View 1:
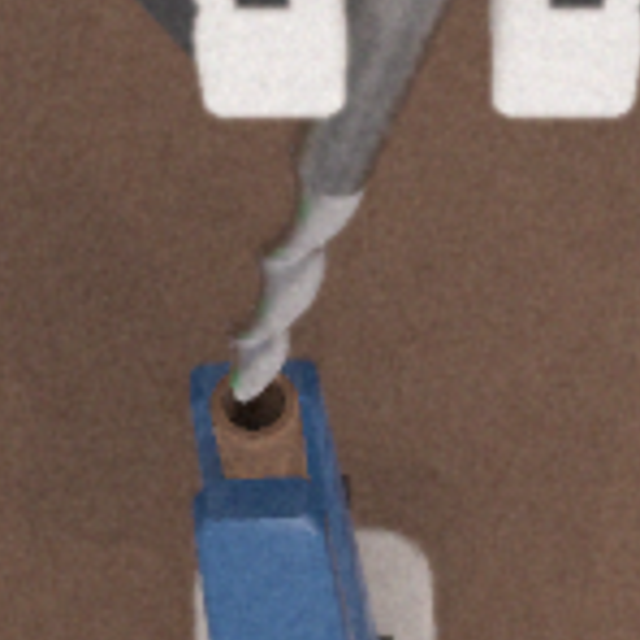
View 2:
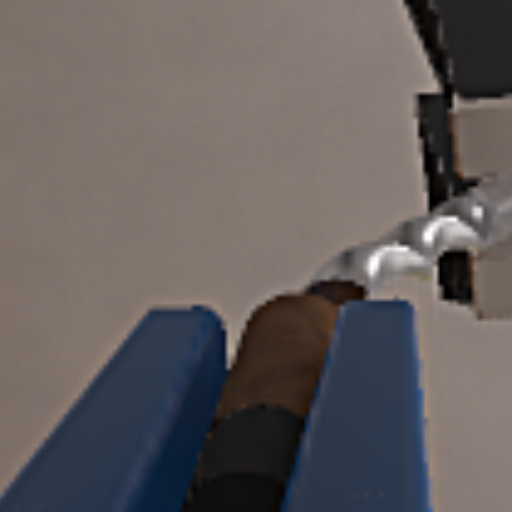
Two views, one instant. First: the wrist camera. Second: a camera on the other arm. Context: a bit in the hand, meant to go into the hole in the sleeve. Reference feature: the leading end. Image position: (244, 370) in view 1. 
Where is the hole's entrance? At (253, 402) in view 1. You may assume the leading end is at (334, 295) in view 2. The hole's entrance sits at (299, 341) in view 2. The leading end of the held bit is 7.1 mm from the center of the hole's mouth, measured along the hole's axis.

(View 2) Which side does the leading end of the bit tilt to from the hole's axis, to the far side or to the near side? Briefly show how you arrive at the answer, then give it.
Leading end at (334, 295)
30 mm back along its center line: (455, 230)
If it were straight, that would be at (375, 144)
The difference has a component of 53.7 px to the far side
At about 10.22 px/mm, that's 53.7 / 10.22 = 5.3 mm
Its tail end leans asin(5.3 / 30) = 10° that way, so its leading end points to the near side
So: near side

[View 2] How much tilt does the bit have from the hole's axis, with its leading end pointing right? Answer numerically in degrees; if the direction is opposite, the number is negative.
-18

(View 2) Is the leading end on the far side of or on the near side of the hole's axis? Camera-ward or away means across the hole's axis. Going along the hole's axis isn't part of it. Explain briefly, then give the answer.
View 2: leading end at (334, 295), hole at (299, 341)
View 1: leading end at (244, 370), hole at (253, 402)
Let g be the gap along the axis, d the offset away from view 2's camera, and s the offset to the right in view 2
s ≈ 1.5 mm
In view 2 it looks 4.0 mm out along the axis: 0.48 g - 0.88 d + 0.01 s = 4.0
In view 1 it looks 2.7 mm out along the axis: 0.56 g + 0.16 d - 0.81 s = 2.7
Solving: g = 7.2 mm, d = -0.6 mm
So: near side
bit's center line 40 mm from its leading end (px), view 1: (352, 108)
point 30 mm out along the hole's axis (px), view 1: (210, 150)
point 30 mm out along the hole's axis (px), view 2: (347, 178)
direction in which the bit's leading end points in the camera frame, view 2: [-0.22, 0.02, -0.98]
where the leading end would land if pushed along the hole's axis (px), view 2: (322, 339)
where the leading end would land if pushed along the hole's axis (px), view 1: (252, 418)

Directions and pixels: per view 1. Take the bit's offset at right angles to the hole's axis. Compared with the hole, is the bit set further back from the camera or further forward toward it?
Further forward

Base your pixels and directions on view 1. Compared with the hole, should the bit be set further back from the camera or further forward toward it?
Further back
